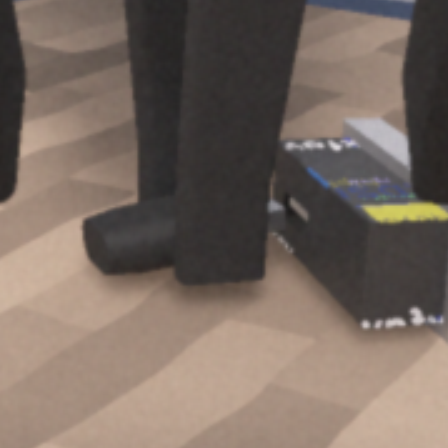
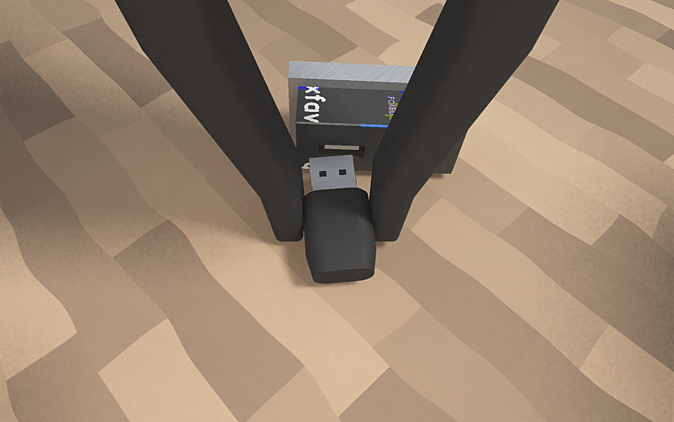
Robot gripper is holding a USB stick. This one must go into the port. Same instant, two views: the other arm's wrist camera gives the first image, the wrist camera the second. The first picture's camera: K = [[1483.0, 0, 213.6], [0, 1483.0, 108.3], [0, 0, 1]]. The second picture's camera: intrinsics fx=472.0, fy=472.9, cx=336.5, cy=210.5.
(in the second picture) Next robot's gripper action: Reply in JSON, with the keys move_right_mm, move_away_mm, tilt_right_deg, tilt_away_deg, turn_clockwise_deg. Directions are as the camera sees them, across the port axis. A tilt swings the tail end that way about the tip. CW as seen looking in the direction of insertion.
{"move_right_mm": 3.0, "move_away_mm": 0.1, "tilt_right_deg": -6, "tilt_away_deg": -7, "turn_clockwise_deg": 3}
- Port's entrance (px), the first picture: [294, 214]
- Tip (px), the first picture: [271, 210]
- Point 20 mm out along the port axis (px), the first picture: [189, 220]
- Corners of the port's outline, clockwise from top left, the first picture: [284, 190], [308, 212], [305, 240], [282, 216]
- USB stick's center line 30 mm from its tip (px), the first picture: [118, 241]
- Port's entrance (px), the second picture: [341, 151]
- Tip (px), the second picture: [330, 160]
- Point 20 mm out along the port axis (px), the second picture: [342, 209]
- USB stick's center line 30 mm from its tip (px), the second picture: [341, 260]
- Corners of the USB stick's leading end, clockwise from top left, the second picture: [308, 157], [352, 154], [352, 163], [309, 166]
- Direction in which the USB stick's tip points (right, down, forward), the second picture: [-0.10, -0.87, 0.49]
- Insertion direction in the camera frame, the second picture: [0.00, -0.80, 0.59]
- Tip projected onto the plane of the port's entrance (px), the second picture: [330, 151]
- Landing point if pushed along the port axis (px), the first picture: [289, 209]
